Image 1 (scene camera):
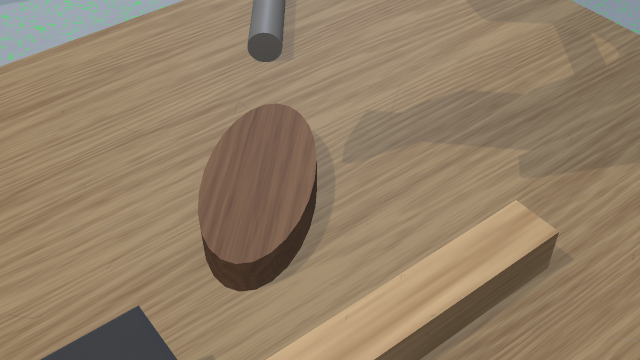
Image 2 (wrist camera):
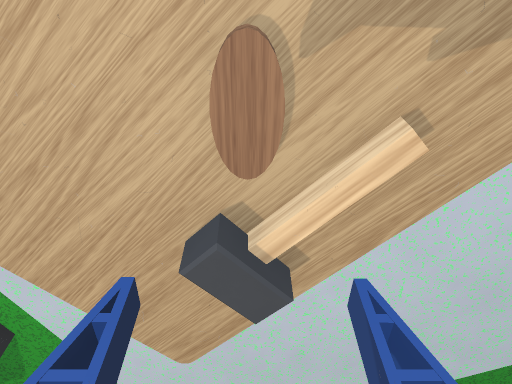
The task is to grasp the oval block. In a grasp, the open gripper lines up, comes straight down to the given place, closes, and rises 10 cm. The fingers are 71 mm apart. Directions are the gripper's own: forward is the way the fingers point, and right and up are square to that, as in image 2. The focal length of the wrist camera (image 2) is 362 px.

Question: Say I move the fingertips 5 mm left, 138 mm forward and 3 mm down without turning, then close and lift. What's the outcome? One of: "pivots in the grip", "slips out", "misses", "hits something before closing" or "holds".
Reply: misses
